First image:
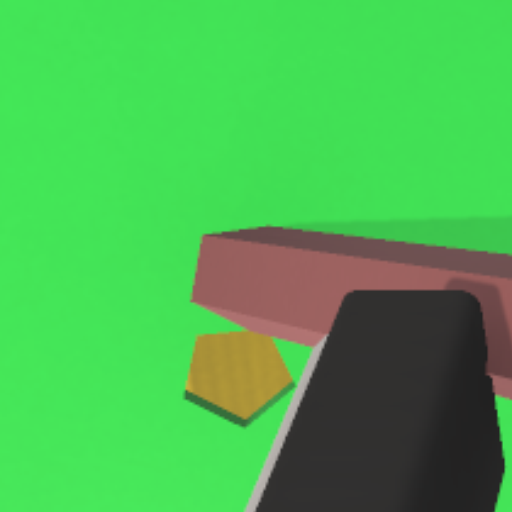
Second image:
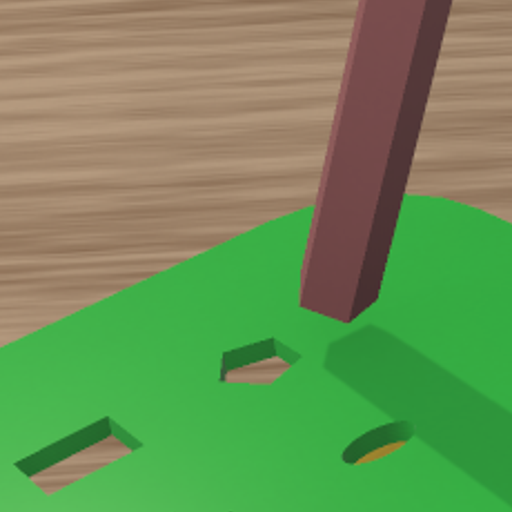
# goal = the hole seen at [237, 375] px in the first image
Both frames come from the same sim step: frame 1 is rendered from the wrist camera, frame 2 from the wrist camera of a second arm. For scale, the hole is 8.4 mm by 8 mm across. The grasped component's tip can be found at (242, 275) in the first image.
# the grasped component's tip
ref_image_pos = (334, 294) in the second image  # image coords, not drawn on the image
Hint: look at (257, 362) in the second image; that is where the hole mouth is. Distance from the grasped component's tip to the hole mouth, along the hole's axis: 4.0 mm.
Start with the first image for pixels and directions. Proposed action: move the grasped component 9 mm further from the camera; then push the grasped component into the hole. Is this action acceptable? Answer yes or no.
No. Tilt the grasped component's back end 18.2° to the left and 12.8° further from the camera, pivoting on its tip. Then make that move, and push it straight in.
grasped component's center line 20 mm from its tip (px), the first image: (340, 294)
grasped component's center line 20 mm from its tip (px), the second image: (372, 130)
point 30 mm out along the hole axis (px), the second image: (199, 79)
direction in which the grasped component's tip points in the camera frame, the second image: [-0.17, 0.80, 0.57]
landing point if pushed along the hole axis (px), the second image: (341, 328)
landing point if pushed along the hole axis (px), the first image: (243, 262)
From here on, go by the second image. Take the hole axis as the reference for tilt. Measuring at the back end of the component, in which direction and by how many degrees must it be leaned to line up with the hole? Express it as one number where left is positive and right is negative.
+17.2°
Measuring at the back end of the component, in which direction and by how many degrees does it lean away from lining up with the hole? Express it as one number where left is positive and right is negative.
-17.2°
